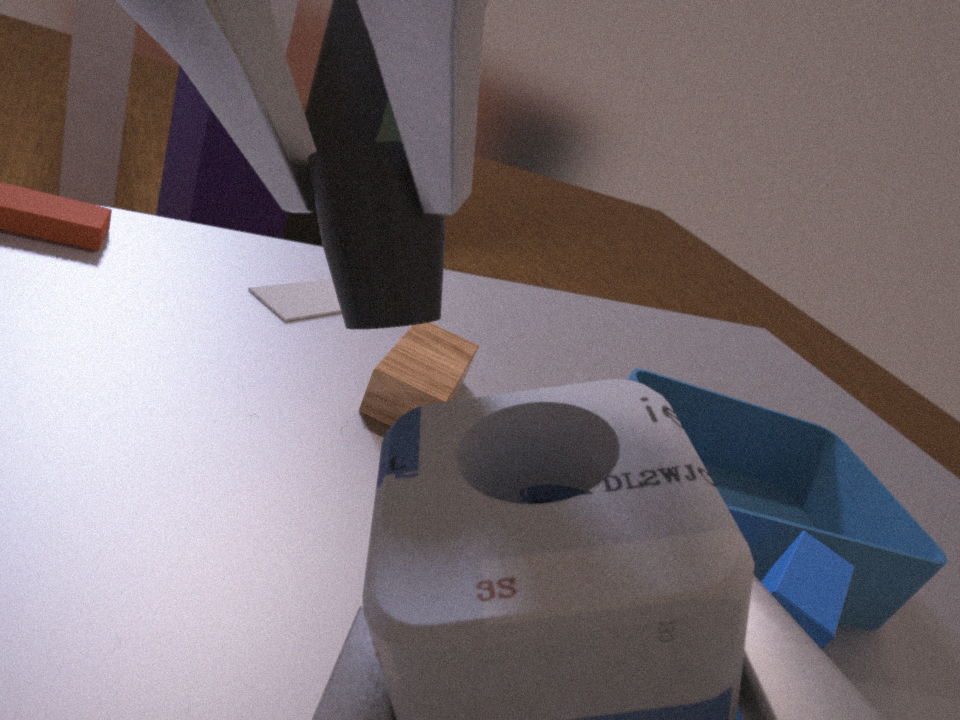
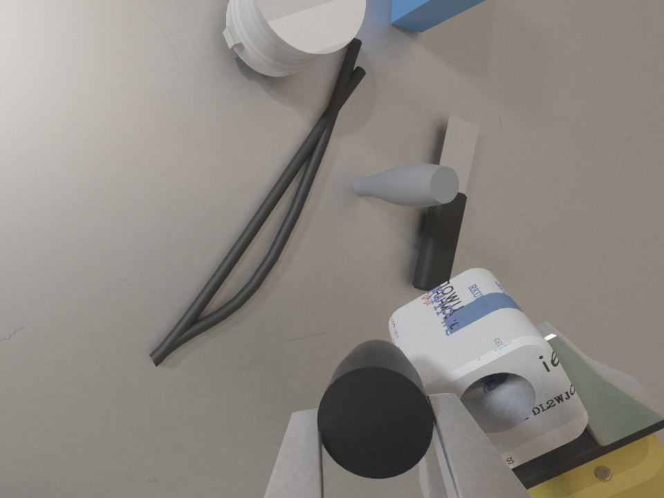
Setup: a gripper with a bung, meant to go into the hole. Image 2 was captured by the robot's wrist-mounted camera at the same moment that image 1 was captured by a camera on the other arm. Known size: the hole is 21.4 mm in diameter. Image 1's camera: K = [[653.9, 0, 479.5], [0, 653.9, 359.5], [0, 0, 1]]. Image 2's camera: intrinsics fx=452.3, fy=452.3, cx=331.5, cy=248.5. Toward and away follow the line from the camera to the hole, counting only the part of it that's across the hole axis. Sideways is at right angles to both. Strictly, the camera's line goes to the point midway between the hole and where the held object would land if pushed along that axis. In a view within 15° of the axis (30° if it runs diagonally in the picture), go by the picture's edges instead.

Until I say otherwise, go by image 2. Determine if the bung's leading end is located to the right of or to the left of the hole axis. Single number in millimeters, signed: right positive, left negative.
-26
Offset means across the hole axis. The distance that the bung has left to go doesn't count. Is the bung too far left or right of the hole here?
left
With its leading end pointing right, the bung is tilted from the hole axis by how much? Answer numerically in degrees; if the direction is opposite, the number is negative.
1
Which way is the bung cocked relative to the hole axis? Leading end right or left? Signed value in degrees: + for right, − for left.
1
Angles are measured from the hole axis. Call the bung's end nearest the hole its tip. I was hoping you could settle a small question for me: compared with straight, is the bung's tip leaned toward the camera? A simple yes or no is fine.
No
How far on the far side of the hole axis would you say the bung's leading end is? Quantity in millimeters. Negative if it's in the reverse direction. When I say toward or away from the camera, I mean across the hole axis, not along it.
-28
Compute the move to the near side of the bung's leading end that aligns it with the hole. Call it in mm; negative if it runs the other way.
-28
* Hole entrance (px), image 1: [536, 447]
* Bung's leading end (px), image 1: [393, 322]
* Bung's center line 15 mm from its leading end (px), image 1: [384, 233]
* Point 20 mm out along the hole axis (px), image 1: [522, 310]
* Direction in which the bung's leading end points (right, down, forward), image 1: [0.09, 0.98, 0.16]
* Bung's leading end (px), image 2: [377, 371]
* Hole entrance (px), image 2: [497, 403]
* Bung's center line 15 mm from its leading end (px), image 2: [375, 395]
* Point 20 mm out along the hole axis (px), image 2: [528, 464]
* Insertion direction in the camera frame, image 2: [-0.04, -0.40, 0.92]
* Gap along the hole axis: 5 mm
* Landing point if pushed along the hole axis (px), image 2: [374, 358]
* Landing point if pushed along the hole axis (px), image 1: [399, 349]
